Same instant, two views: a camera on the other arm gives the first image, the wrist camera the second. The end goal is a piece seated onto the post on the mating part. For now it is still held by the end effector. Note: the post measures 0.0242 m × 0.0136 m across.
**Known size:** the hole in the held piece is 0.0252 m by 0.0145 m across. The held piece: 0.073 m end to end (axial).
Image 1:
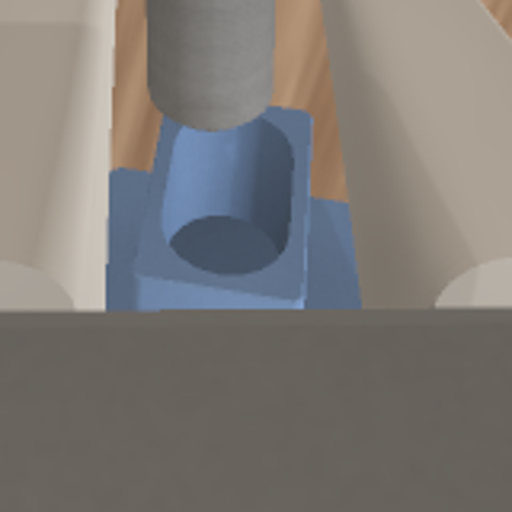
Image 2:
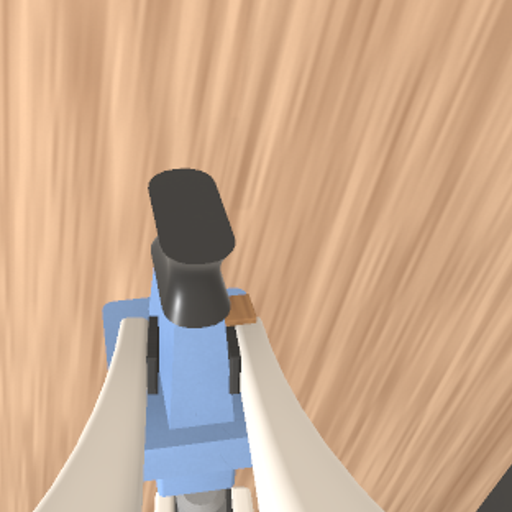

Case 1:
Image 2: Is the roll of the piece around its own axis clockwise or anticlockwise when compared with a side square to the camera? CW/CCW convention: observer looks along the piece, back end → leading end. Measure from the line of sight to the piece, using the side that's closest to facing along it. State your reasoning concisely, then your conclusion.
Across its leading end, its midline runs from (151, 445) to (222, 436)
Square to the camera, that would run from (150, 439) to (223, 441)
So it's rolled about 10° anticlockwise
Answer: anticlockwise
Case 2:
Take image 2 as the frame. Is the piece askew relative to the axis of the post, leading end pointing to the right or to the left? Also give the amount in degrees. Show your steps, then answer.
Leading end at (187, 440)
50 mm back along its center line: (188, 303)
If it were straight, that would be at (171, 309)
The difference has a component of 17.2 px to the right
At about 4.93 px/mm, that's 17.2 / 4.93 = 3.5 mm
Its back end leans asin(3.5 / 50) = 4° that way, so its leading end points to the left
Answer: left, 4°
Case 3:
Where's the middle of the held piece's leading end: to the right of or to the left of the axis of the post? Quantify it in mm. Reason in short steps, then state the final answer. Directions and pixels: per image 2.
Leading end at (187, 440), post at (199, 469)
Gap along the axis ≈ 16.0 mm
Pushed straight on, it lands at (190, 471)
Its miss has a component of 8.8 px to the left
Scale that way ≈ 3.65 px/mm
Offset = 8.8 / 3.65 = 2.4 mm
Answer: left, 2.4 mm
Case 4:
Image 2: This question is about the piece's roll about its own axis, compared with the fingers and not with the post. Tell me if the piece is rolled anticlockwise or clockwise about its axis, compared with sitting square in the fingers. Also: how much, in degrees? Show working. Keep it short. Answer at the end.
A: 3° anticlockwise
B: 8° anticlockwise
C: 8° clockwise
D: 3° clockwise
Across its leading end, its midline runs from (151, 445) to (222, 436)
Square in the fingers, that would run from (150, 440) to (223, 440)
So it's rolled about 8° anticlockwise
Answer: B
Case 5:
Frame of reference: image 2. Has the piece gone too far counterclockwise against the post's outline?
Yes
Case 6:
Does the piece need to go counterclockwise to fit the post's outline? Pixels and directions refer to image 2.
No
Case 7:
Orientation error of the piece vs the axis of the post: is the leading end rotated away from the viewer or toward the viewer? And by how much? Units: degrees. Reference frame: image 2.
toward, 1°
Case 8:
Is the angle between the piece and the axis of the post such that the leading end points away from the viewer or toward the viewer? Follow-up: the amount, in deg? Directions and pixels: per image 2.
toward, 1°
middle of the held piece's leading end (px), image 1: (229, 186)
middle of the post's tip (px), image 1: (209, 68)
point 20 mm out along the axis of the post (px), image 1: (209, 210)
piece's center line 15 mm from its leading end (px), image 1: (220, 283)
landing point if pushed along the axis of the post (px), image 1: (230, 71)
